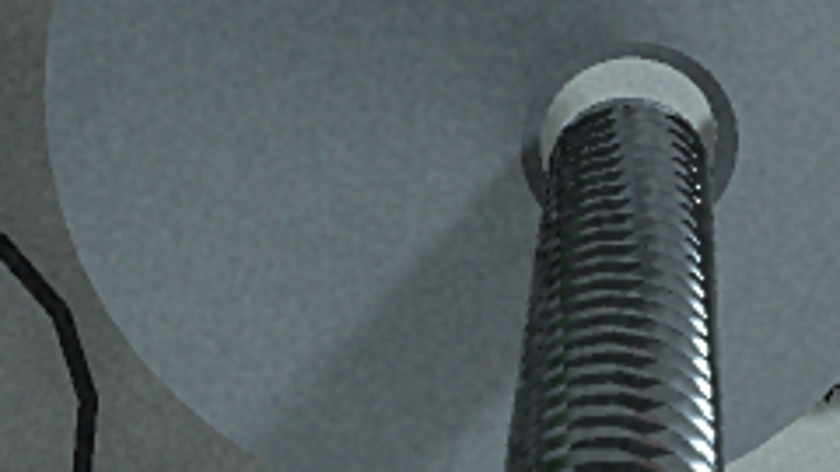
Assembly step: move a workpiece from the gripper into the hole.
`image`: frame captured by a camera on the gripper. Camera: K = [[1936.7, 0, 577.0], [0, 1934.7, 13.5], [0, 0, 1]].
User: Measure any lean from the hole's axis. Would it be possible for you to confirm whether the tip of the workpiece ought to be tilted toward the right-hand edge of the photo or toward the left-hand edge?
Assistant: It ought to be tilted toward the left-hand edge.
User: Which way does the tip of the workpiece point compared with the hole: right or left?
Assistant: Right
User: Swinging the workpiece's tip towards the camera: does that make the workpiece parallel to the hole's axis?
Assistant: no
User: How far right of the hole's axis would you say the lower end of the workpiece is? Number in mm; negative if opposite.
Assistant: -1
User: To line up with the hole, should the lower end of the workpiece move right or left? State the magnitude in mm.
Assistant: 1 mm right
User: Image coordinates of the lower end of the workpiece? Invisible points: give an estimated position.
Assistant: (629, 168)
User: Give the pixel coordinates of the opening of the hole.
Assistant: (629, 146)
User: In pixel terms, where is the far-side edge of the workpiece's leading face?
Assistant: (648, 233)
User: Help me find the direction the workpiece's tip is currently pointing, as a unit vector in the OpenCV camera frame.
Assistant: [0.05, -0.36, 0.93]
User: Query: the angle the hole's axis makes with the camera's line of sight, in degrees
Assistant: 21
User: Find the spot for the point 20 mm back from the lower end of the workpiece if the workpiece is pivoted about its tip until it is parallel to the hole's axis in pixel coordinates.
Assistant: (651, 250)
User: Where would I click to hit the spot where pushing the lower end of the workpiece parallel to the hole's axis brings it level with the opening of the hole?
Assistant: (624, 150)
